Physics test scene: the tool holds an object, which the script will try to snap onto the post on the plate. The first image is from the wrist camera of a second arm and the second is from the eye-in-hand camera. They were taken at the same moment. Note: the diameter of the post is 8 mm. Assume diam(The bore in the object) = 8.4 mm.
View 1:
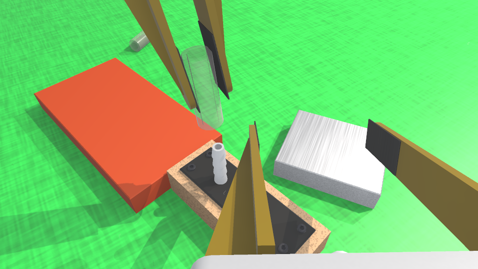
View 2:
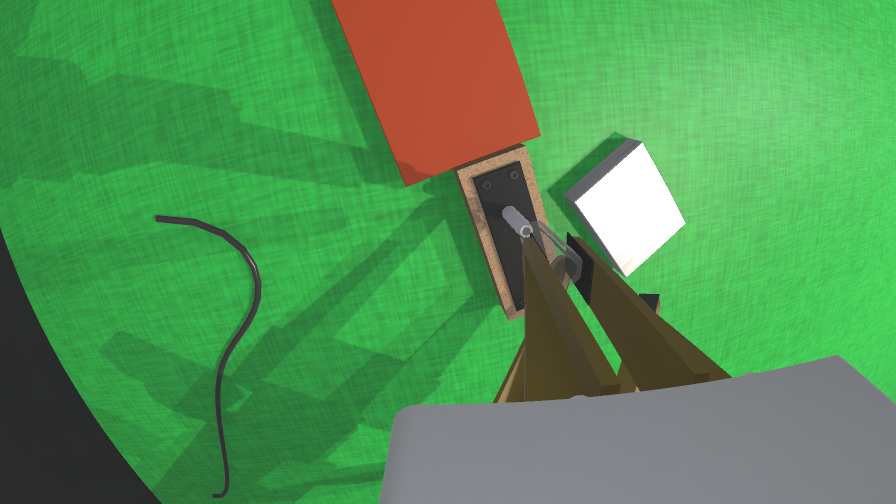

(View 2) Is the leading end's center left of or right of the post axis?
left

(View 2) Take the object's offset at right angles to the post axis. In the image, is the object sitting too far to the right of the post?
No

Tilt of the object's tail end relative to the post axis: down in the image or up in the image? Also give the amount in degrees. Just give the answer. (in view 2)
3 deg up

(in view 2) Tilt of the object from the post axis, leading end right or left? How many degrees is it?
4 deg right

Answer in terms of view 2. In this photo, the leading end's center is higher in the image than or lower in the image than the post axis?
higher

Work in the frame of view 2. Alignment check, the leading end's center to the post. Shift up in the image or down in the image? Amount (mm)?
3.7 mm down
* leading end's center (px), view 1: (210,121)
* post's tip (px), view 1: (218,146)
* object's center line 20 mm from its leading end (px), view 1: (204,89)
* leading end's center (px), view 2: (535,235)
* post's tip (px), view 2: (526,231)
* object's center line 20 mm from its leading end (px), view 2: (549,251)
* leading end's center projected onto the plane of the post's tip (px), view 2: (523,223)
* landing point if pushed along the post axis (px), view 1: (212,143)

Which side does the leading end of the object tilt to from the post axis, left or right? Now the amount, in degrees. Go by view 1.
5 deg right

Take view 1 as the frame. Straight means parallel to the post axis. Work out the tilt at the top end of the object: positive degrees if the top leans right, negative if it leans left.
-5°
